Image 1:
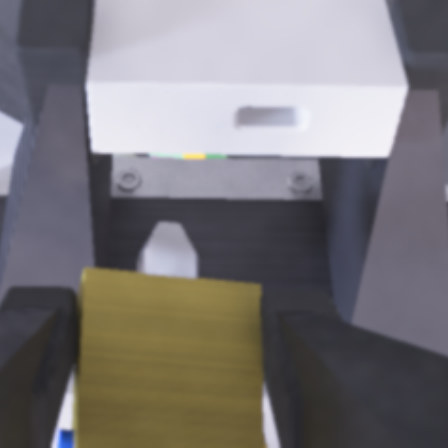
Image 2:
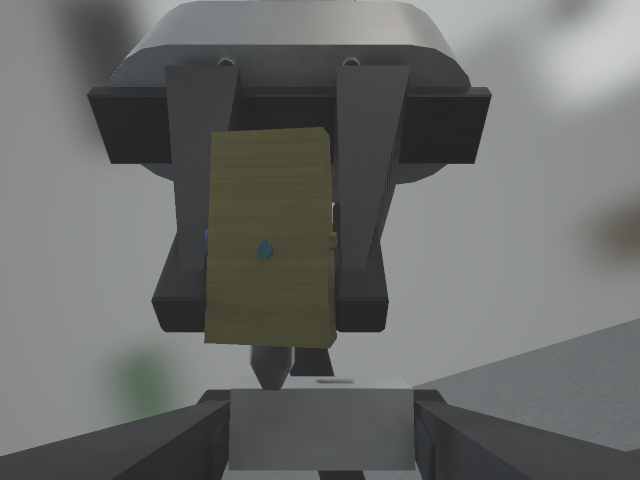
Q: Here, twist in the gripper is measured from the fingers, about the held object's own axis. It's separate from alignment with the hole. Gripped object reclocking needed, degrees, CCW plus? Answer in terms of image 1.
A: +11°
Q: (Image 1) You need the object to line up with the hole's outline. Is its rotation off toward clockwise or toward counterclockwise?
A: It's off toward clockwise.
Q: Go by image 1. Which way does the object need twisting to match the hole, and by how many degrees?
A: Counterclockwise, 11°
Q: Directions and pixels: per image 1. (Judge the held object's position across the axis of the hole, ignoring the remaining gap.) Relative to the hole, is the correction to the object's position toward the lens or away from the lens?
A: Toward the lens
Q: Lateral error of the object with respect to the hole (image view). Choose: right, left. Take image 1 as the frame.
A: Left
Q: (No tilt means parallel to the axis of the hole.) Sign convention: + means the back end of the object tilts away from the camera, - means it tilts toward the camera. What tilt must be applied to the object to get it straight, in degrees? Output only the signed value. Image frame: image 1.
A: -7
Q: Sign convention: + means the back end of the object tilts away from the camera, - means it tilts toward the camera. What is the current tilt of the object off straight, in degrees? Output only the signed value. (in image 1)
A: +7
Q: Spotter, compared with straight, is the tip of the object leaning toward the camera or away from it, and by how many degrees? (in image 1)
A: Toward the camera, 7°
